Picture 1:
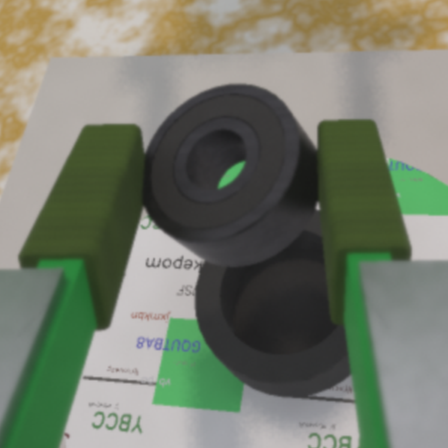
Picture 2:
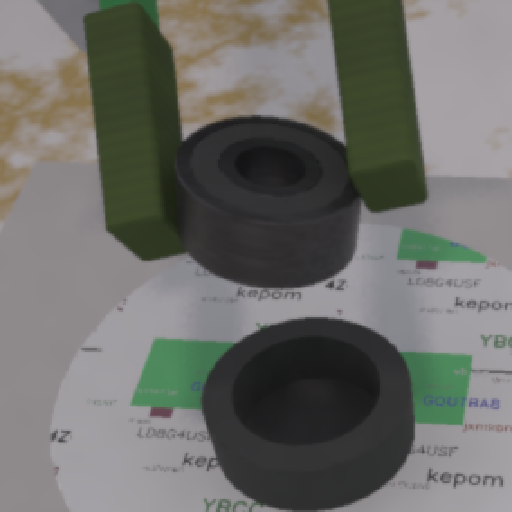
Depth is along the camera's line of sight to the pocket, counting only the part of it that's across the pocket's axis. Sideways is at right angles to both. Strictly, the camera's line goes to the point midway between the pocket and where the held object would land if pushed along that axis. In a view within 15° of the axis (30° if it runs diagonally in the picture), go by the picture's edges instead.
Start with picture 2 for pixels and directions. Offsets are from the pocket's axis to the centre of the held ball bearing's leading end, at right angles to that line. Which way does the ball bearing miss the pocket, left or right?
left

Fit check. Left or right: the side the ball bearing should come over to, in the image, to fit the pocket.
Right

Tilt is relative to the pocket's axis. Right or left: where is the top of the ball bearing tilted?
right

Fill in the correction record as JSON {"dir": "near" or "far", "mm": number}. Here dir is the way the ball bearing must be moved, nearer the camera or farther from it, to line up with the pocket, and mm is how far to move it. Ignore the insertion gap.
{"dir": "far", "mm": 4.0}

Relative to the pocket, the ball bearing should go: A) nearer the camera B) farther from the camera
B

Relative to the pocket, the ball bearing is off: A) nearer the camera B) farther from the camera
A
